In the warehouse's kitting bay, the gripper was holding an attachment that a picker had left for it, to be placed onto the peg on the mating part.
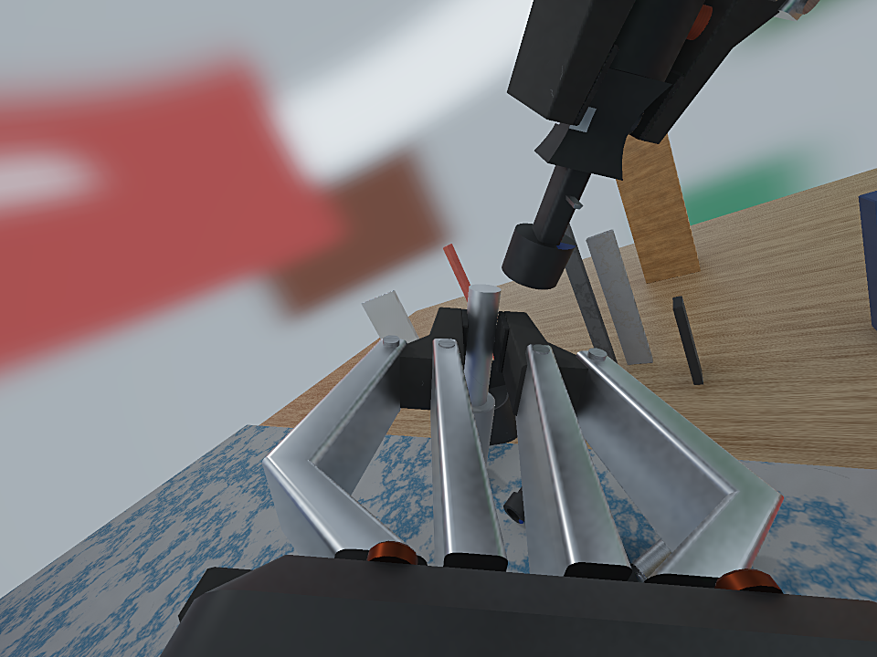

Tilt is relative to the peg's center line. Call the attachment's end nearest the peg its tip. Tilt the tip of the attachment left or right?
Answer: Right

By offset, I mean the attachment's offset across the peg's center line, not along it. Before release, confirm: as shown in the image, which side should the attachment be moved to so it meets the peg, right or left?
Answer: Left

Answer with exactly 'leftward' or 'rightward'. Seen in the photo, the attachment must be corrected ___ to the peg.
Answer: leftward
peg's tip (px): [484, 288]
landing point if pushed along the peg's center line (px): [526, 290]

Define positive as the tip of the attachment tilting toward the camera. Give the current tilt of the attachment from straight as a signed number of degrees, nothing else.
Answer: -13.5
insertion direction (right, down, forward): [-0.05, 0.92, 0.38]
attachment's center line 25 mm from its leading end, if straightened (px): [541, 198]
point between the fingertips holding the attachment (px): [587, 120]
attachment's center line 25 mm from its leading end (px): [558, 202]
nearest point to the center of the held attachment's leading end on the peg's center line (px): [486, 272]
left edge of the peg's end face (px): [469, 286]
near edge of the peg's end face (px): [483, 292]
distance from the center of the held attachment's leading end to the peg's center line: 15 mm
